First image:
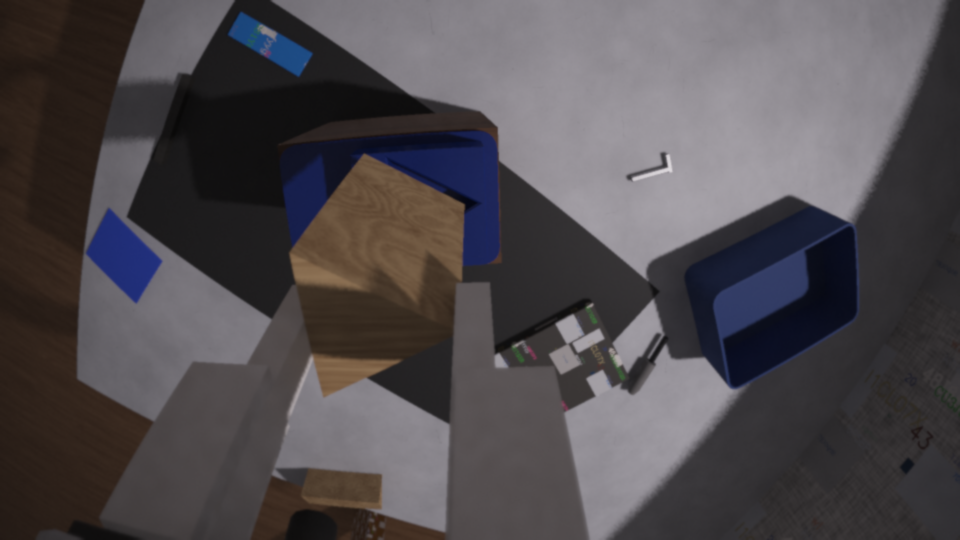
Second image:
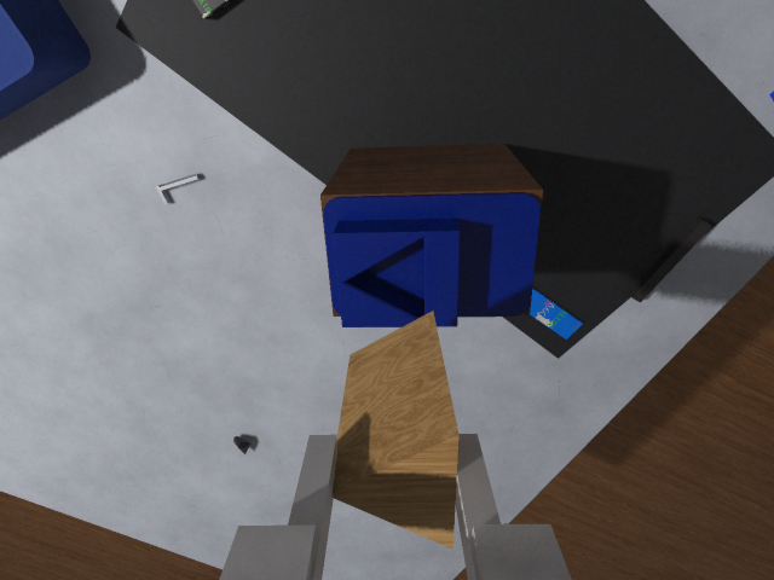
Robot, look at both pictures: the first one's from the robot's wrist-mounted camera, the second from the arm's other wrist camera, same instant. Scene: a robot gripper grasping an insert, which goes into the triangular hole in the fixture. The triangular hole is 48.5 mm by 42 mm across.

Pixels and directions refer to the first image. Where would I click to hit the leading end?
[400, 205]

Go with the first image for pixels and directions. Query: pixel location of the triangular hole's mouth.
[420, 206]

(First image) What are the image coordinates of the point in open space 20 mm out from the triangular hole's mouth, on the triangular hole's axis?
[418, 218]

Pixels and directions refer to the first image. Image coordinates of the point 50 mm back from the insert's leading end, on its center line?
[378, 266]

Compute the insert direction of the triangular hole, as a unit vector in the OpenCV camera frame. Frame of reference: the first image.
[-0.07, -0.39, 0.92]

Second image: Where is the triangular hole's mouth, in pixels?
[397, 282]

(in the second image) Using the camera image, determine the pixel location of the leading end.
[404, 354]

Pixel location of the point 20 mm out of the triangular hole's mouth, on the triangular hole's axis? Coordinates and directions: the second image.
[396, 300]

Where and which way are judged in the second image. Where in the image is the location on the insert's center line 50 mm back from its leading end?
[408, 423]

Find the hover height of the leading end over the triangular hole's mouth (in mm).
47 mm

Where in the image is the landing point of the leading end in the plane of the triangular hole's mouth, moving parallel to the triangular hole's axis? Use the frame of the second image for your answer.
[406, 304]

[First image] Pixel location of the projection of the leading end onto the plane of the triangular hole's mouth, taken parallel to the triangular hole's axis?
[408, 180]

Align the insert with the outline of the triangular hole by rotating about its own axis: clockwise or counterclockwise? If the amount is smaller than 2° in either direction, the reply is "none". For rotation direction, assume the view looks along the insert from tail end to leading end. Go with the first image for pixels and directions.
none

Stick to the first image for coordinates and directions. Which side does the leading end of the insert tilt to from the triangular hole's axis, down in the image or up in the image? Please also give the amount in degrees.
up, 6°

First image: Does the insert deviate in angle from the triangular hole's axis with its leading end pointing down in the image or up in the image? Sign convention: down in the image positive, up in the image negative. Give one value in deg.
-6

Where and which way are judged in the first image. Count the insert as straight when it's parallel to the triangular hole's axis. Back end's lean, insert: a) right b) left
b

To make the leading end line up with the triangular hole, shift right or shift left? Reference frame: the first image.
right

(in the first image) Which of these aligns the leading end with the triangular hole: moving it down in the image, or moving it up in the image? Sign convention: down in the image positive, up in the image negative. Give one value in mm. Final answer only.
13

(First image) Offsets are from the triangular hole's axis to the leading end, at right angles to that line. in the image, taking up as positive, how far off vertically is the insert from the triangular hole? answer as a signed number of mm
+13 mm
